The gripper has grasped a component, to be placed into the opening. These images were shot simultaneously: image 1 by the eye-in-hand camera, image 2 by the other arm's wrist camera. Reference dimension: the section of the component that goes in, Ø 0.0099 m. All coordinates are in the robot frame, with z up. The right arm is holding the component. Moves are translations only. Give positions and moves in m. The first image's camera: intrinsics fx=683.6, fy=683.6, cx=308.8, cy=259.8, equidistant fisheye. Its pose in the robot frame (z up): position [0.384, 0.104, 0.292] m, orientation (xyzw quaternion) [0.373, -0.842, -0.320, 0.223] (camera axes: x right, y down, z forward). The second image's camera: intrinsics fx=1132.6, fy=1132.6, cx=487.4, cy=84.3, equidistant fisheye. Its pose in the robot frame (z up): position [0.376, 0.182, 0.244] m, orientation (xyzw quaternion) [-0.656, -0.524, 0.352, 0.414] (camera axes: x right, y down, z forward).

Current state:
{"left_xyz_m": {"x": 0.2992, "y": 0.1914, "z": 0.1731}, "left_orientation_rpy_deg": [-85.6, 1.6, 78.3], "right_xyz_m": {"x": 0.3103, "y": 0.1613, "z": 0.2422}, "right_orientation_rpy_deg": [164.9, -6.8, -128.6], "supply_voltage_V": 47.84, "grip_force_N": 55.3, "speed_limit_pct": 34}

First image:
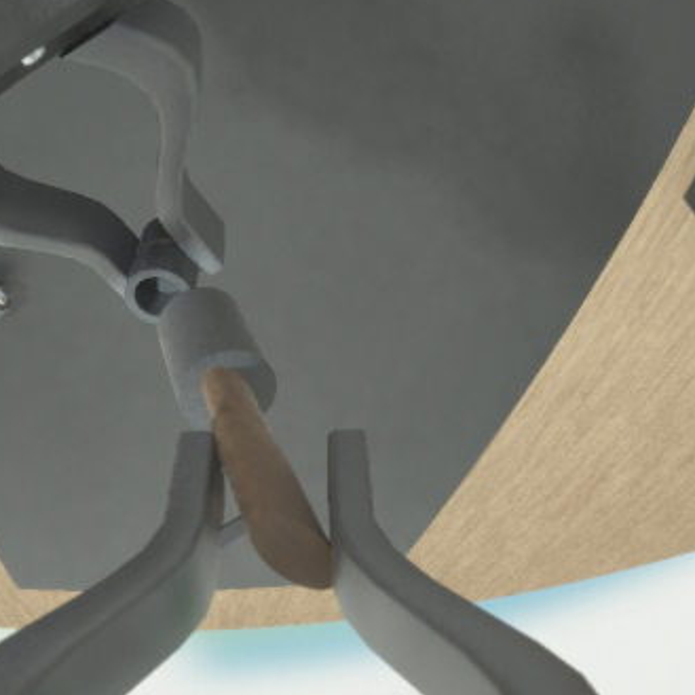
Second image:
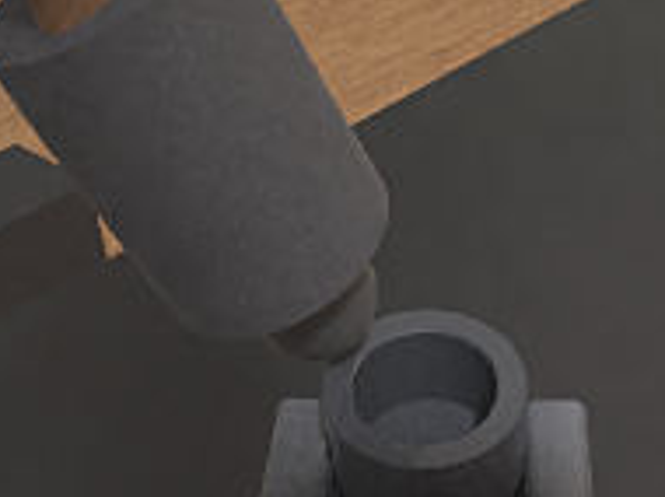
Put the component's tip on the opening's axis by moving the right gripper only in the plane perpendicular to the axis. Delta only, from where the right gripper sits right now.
{"x": 0.0050, "y": 0.0063, "z": -0.0010}
